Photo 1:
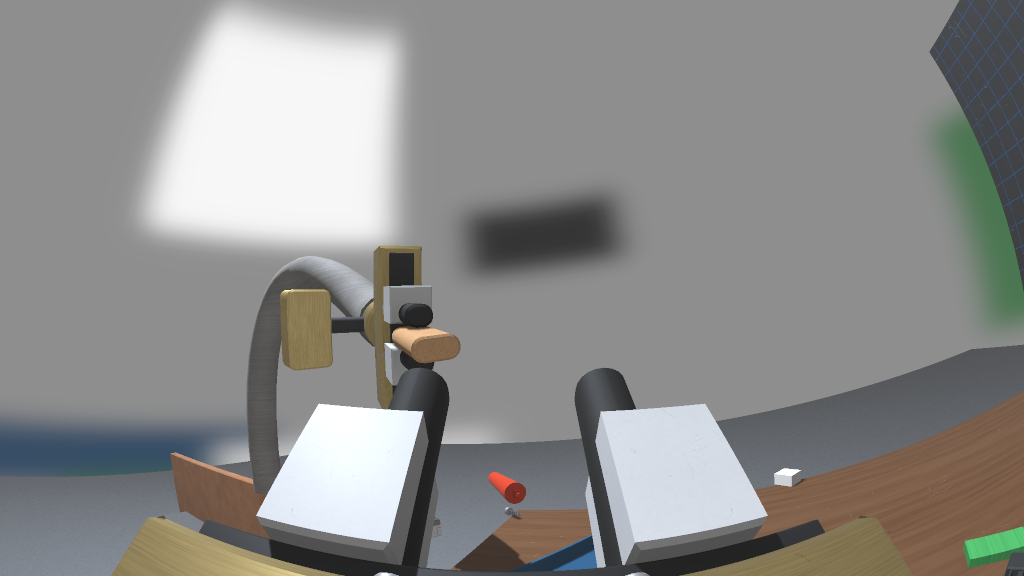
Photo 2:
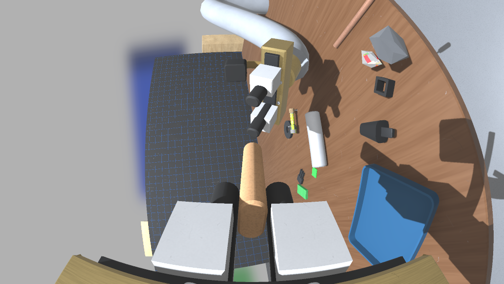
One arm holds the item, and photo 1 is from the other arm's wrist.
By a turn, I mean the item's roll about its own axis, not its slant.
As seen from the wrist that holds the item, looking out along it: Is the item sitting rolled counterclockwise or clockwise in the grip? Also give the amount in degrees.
5° clockwise
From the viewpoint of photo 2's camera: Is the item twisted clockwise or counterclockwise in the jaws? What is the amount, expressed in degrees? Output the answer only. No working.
5° clockwise
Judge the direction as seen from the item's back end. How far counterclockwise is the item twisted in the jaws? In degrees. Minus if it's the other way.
-5
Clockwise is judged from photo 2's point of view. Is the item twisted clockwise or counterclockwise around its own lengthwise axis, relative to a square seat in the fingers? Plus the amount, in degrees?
5° clockwise
